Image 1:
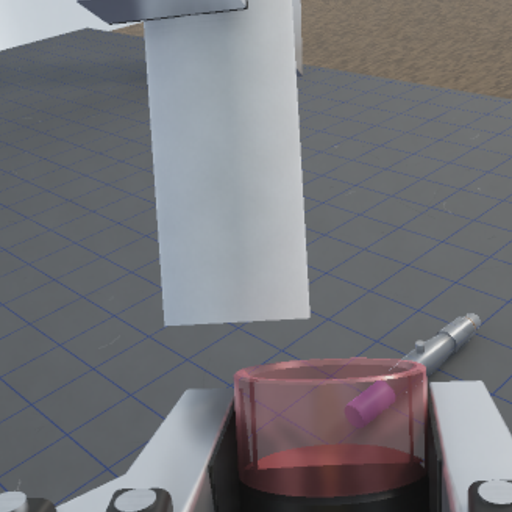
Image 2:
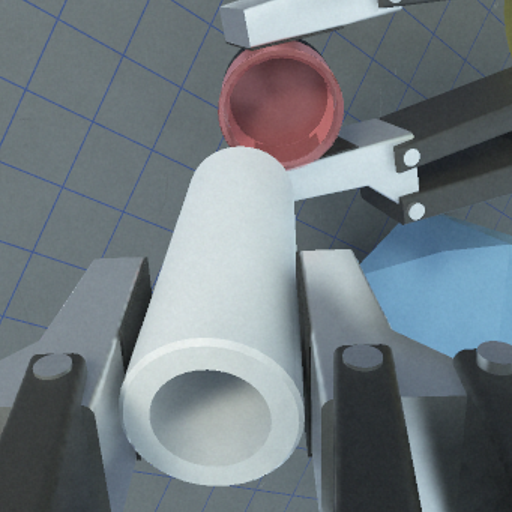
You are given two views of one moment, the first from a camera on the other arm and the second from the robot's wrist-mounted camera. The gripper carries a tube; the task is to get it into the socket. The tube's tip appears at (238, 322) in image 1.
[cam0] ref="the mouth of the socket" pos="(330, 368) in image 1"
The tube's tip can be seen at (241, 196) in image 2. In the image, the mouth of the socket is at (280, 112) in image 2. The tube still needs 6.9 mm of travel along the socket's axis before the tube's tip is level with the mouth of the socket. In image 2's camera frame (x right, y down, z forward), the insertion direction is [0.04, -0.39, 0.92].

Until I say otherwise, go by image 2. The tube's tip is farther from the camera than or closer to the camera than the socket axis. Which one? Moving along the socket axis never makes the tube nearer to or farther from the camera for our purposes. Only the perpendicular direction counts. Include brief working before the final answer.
Image 2: tip at (241, 196), socket at (280, 112)
Image 1: tip at (238, 322), socket at (330, 368)
Let g be the gap along the axis, d the offset away from image 2's camera, and s the offset to the right in image 2
s ≈ -9.8 mm
In image 2 it looks 17.6 mm out along the axis: 0.24 g + 0.96 d + 0.13 s = 17.6
In image 1 it looks 8.4 mm out along the axis: 0.99 g + 0.02 d - 0.11 s = 8.4
Solving: g = 7.0 mm, d = 17.9 mm
Answer: farther
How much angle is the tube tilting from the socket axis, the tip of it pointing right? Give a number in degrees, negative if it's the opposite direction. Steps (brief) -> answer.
Tip at (241, 196)
50 mm back along its center line: (225, 310)
If it were straight, that would be at (235, 303)
The difference has a component of 11.1 px left
At about 6.04 px/mm, that's 11.1 / 6.04 = 1.8 mm
Its tail end leans asin(1.8 / 50) = 2° that way, so its tip points right
Answer: 2
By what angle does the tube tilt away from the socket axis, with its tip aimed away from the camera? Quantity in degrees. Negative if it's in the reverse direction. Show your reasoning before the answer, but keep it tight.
Tip at (241, 196)
50 mm back along its center line: (225, 310)
If it were straight, that would be at (235, 303)
The difference has a component of 6.9 px farther from the camera
At about 5.27 px/mm, that's 6.9 / 5.27 = 1.3 mm
Its tail end leans asin(1.3 / 50) = 1° that way, so its tip points closer to the camera
Answer: -1
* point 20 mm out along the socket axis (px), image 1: (325, 235)
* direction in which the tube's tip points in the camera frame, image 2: [0.08, -0.41, 0.91]
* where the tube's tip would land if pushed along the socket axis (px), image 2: (241, 186)
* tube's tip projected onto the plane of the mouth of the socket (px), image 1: (240, 362)
